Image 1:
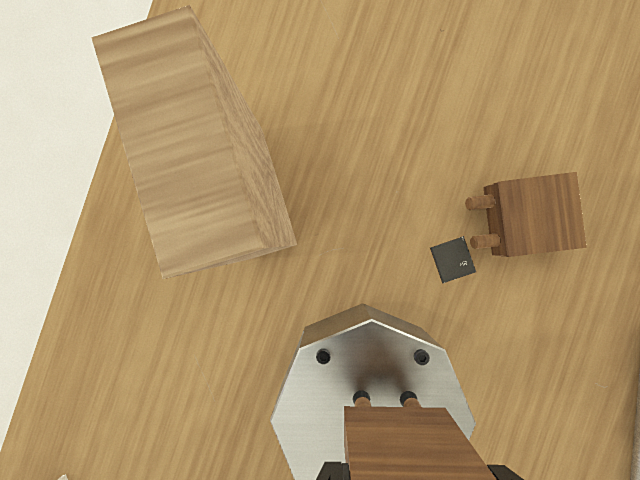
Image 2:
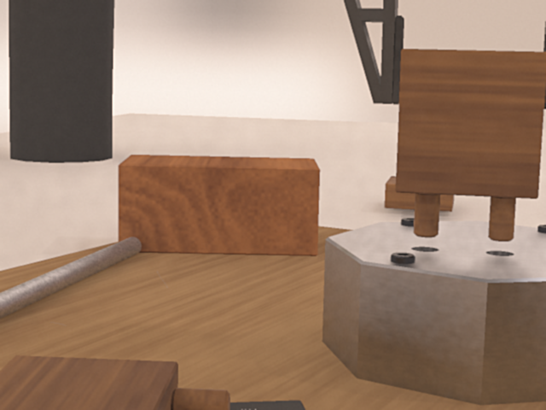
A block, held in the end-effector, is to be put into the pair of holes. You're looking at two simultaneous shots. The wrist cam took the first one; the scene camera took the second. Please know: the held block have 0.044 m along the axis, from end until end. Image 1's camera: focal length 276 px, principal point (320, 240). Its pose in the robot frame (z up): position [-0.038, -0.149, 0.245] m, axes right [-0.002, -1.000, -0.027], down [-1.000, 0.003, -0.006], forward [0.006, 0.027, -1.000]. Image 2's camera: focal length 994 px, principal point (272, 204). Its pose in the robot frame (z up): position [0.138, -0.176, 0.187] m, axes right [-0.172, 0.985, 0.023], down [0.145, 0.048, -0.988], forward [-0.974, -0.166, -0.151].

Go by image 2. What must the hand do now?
It's lined up and straight, so guide it straight in.
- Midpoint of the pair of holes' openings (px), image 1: (384, 399)
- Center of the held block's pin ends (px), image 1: (386, 404)
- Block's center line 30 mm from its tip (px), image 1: (412, 475)
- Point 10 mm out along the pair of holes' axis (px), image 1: (391, 416)
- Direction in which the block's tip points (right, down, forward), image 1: [0.03, 0.01, 1.00]
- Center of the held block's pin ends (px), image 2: (463, 237)
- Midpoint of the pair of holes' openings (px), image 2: (462, 251)
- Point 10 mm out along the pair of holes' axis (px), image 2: (464, 209)
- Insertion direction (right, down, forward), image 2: [-0.02, 0.99, 0.15]
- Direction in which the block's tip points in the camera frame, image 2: [-0.02, 0.99, 0.15]
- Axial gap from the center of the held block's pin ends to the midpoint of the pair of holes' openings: 3 mm
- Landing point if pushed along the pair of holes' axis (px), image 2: (462, 251)
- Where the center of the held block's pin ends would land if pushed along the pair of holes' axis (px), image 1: (384, 399)
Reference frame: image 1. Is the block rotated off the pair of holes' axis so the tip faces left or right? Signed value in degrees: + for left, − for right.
0
